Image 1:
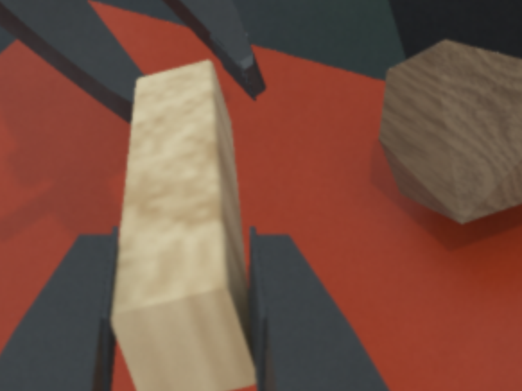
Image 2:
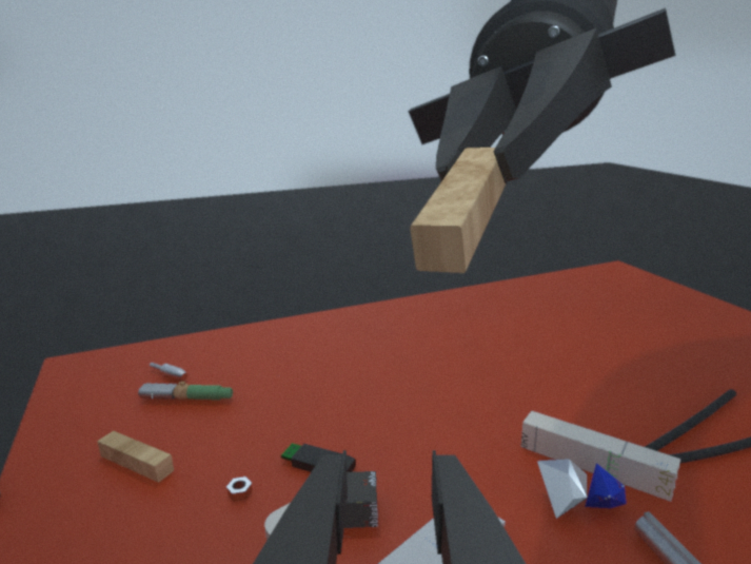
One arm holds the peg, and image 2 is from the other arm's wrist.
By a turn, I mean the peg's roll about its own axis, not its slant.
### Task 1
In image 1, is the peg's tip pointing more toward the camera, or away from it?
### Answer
Away

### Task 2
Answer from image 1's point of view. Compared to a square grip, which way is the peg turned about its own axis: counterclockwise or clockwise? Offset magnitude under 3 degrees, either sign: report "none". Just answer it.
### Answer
Counterclockwise

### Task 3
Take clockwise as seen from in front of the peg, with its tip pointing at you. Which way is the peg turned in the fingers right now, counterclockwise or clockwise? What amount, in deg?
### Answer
Clockwise, 16 degrees

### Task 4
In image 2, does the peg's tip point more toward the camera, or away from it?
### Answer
Toward

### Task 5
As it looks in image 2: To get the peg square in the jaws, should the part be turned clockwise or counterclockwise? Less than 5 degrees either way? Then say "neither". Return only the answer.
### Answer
Counterclockwise
